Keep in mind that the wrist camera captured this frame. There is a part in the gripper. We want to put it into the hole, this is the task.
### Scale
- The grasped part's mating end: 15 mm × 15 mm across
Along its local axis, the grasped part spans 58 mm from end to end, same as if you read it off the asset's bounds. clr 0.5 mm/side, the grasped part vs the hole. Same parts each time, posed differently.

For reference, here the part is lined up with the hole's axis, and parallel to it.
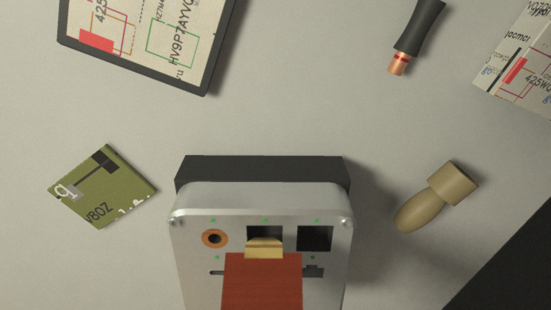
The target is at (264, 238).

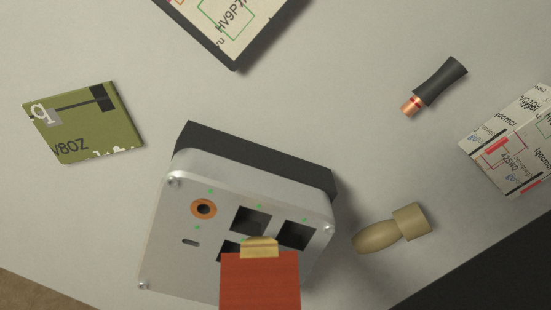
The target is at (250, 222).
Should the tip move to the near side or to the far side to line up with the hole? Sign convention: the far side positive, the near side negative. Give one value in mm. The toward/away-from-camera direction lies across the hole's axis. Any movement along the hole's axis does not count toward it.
-1.9
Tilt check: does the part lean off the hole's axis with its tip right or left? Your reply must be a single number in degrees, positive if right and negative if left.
-3
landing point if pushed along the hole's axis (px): (260, 226)

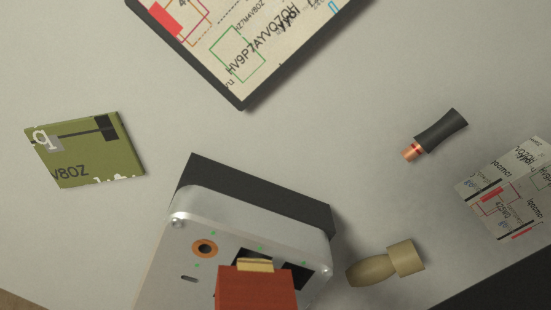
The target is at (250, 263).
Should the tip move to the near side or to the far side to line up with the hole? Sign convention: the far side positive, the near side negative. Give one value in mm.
2.8
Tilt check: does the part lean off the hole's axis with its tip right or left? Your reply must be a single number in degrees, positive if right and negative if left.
-6
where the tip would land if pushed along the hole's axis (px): (251, 259)

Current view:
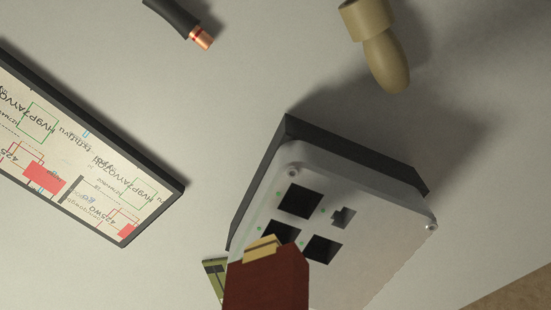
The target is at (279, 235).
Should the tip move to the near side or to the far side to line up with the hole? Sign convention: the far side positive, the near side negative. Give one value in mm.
6.9
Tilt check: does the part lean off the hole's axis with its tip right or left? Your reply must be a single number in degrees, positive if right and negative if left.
1
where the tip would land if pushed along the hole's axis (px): (270, 224)

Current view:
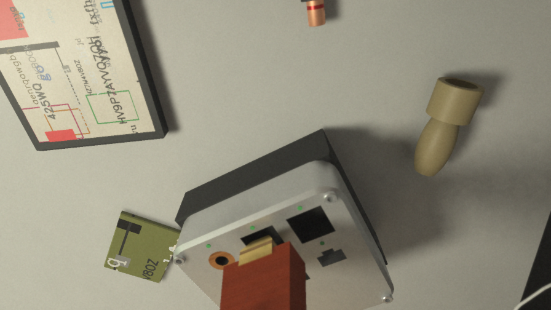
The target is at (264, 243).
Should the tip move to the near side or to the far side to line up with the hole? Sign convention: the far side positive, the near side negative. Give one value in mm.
-0.3
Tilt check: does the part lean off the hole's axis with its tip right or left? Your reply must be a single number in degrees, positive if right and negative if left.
0
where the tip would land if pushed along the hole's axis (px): (265, 244)

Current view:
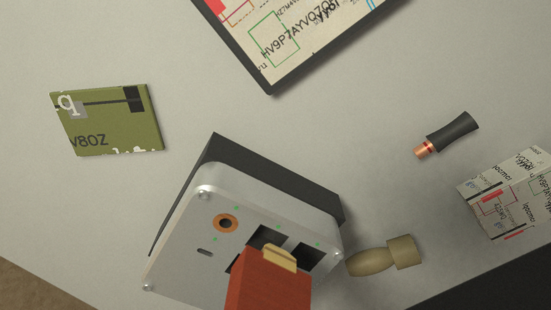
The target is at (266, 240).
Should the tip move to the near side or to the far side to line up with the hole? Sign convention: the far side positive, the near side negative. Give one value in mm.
4.8
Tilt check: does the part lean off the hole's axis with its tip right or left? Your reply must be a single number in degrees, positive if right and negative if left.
5
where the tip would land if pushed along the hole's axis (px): (273, 233)

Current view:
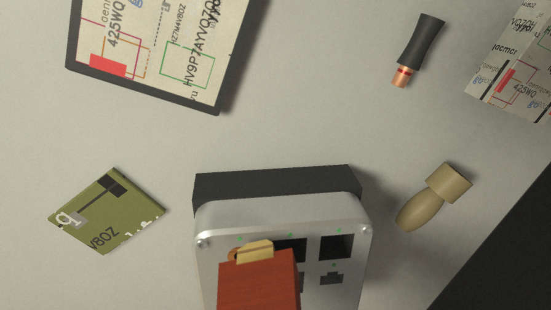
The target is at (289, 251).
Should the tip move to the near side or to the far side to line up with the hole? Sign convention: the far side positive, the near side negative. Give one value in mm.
7.6
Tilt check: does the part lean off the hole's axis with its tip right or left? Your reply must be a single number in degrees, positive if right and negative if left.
4
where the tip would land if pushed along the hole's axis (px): (258, 245)

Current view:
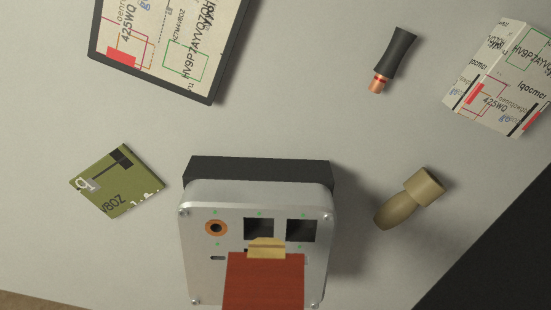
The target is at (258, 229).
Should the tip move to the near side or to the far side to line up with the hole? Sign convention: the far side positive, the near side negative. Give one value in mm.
14.1
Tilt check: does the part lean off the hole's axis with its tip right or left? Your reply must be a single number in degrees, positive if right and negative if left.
1
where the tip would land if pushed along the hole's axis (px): (269, 208)
